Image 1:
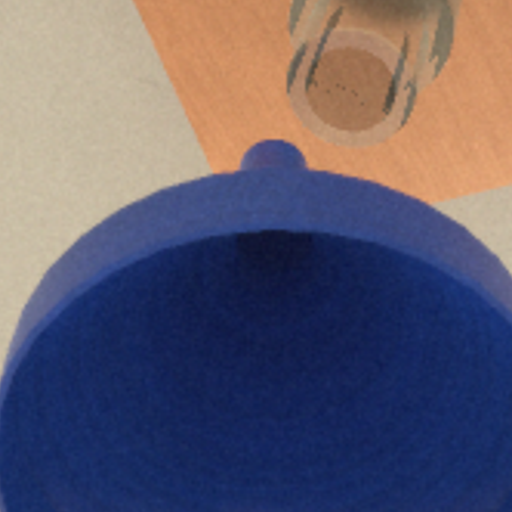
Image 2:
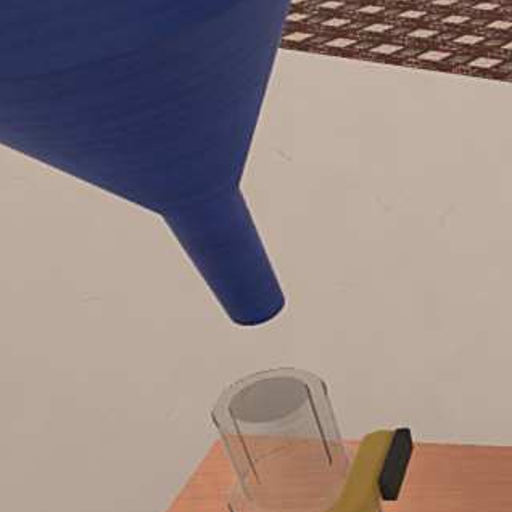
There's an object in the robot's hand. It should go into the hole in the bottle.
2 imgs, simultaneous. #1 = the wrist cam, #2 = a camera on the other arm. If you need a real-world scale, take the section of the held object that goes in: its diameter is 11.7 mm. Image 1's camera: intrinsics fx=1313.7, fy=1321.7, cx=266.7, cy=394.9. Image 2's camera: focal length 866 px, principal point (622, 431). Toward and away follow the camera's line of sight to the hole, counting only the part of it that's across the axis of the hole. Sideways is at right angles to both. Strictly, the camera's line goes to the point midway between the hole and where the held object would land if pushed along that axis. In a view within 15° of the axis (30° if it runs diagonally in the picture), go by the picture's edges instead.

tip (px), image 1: (273, 170)
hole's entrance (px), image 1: (350, 90)
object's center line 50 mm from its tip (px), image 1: (276, 382)
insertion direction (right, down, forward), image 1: [0.20, -0.63, 0.75]
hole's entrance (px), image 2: (269, 398)
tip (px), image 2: (256, 306)
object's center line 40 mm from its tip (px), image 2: (138, 82)
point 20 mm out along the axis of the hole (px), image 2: (231, 293)
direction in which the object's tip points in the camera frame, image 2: [0.06, 0.62, 0.78]
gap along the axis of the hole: 11 mm
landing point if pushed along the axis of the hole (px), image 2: (275, 360)
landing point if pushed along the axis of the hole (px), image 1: (288, 131)

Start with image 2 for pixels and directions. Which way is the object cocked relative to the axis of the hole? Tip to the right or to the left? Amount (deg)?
right, 7 degrees

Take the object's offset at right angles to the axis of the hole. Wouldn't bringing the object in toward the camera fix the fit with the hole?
Yes

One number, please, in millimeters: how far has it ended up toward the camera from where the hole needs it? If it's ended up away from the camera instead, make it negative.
-11 mm

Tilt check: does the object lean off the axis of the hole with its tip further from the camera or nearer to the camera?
further

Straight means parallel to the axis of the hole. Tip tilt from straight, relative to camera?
10° away from the camera.

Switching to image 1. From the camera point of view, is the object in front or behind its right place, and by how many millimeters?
Behind, 9 mm

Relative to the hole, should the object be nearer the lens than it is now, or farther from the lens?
Nearer
